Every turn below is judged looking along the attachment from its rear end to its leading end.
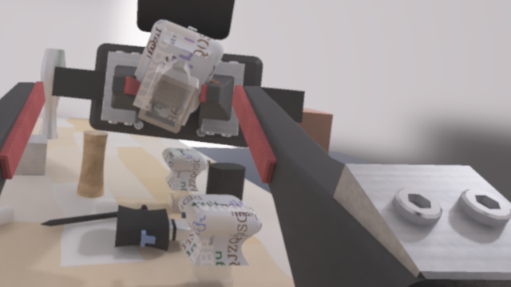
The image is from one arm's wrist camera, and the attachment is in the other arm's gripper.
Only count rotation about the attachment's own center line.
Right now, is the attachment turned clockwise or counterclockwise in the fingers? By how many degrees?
counterclockwise, 18°
